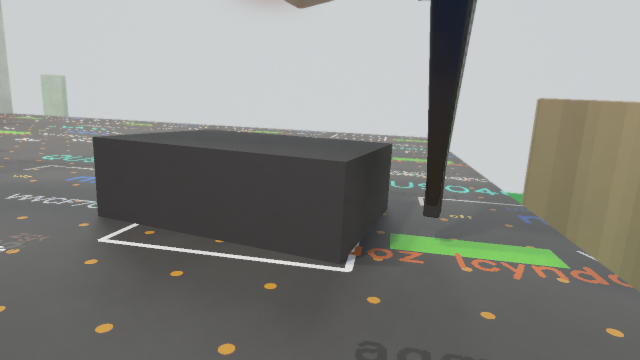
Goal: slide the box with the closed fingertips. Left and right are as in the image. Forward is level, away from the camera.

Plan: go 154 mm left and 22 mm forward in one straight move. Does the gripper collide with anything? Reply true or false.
true
